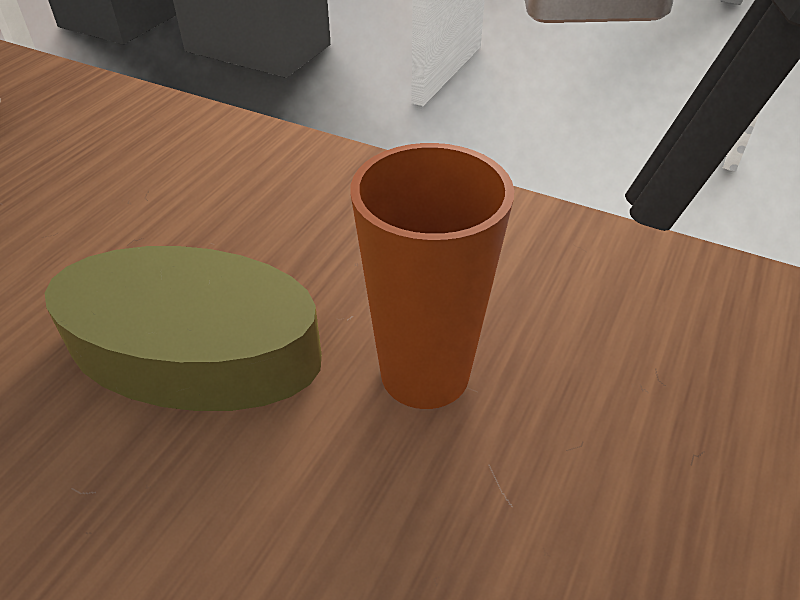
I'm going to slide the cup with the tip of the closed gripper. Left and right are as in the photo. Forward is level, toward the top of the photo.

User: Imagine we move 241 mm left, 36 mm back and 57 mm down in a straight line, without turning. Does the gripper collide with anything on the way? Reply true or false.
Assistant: true
